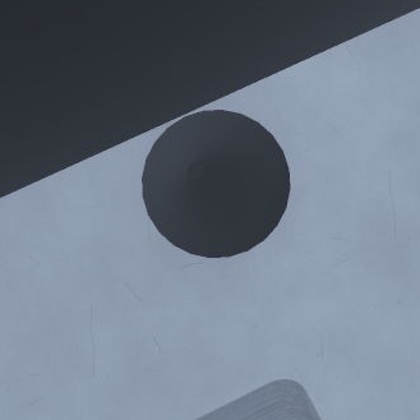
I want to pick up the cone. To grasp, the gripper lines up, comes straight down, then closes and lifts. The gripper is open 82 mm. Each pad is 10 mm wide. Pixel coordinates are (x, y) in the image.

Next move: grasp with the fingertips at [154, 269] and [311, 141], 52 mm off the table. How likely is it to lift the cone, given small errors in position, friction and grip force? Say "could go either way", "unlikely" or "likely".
unlikely
